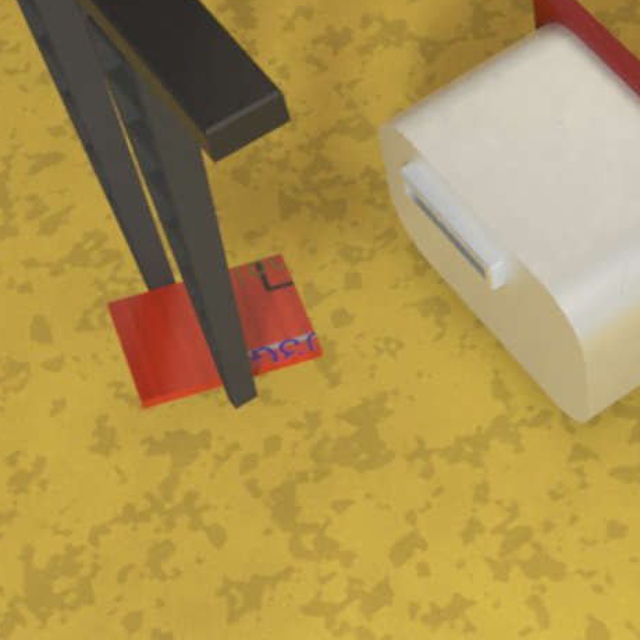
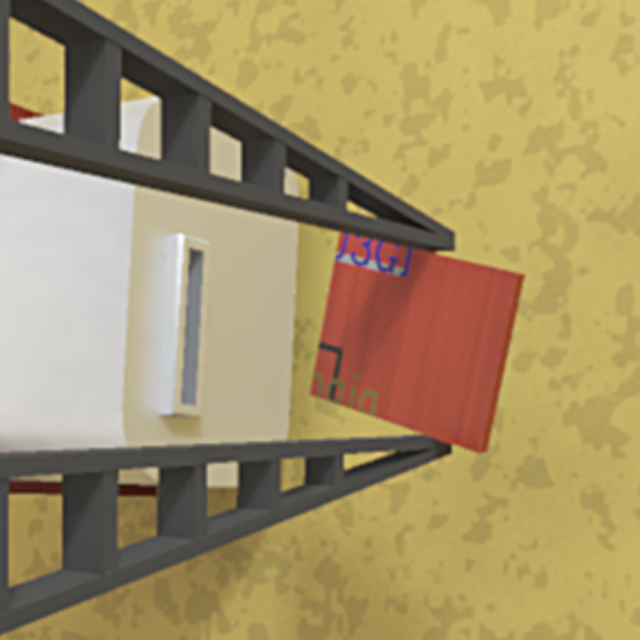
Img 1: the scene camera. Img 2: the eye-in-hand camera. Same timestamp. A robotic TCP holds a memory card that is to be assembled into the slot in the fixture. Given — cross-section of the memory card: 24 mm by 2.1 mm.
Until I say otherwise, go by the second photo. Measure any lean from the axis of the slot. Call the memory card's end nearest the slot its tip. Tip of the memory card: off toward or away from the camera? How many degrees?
Away, 9°
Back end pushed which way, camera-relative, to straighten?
Away from the camera.
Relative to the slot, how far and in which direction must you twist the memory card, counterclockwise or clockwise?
Twist it 5° clockwise.
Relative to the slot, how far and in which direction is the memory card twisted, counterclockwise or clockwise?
It's twisted 5° counterclockwise.
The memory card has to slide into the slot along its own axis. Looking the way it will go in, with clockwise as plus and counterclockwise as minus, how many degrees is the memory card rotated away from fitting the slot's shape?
-5°
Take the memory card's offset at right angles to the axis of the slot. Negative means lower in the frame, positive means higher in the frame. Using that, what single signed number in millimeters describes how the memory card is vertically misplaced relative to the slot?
+0.8 mm
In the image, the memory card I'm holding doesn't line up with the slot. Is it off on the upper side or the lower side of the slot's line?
upper
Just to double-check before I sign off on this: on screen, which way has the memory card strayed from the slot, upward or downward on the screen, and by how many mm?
Upward, 0.8 mm
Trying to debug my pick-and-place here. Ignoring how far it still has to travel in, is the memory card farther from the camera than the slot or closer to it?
Closer
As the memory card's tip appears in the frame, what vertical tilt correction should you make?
Tip tilted down
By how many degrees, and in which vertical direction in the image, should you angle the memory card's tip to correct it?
14° down
